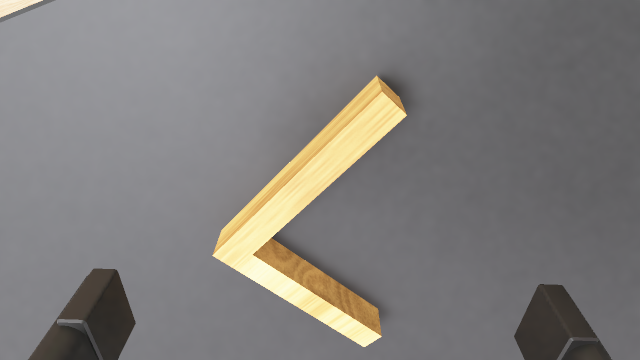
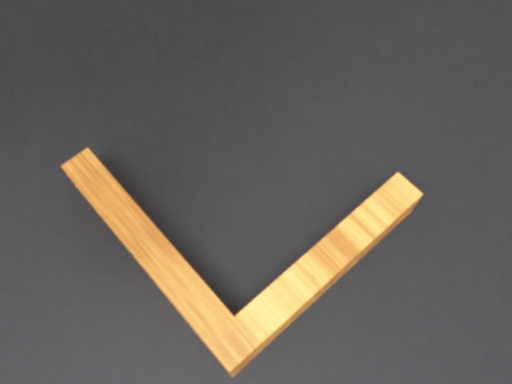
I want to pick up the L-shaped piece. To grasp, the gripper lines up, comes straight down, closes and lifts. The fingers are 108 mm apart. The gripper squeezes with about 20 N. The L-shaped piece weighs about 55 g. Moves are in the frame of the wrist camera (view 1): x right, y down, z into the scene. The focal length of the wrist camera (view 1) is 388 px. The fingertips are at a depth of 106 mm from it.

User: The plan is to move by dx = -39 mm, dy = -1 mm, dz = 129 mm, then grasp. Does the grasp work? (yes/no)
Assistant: yes
